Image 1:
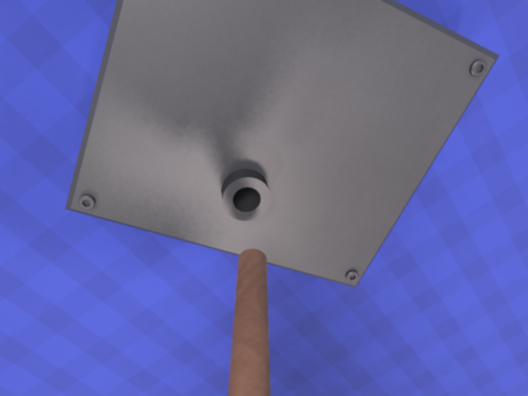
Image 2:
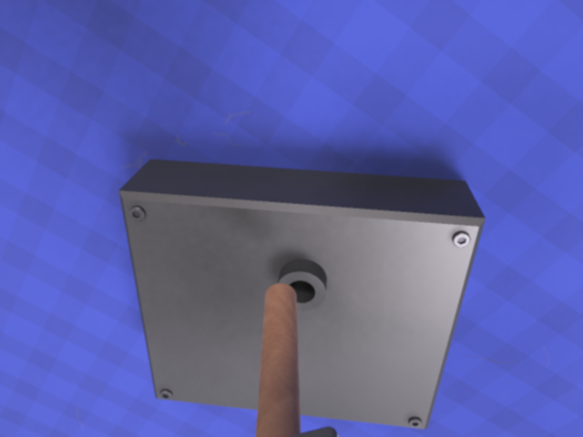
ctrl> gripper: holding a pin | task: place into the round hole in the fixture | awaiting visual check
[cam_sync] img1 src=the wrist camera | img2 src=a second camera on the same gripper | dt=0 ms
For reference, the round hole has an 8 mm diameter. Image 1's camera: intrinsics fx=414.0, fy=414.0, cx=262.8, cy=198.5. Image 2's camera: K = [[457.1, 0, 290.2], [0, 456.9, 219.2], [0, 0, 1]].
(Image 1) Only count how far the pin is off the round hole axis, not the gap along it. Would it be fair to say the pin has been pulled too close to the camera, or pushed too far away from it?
pushed

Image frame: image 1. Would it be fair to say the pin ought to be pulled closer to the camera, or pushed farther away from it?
pulled

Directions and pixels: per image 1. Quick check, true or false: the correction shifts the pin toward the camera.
True

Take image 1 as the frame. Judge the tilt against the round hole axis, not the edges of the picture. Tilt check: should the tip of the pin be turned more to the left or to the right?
left

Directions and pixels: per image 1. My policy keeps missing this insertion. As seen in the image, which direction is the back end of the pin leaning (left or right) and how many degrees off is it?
Left, 7.1 degrees

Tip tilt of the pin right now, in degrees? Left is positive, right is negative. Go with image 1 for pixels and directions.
-7.1°
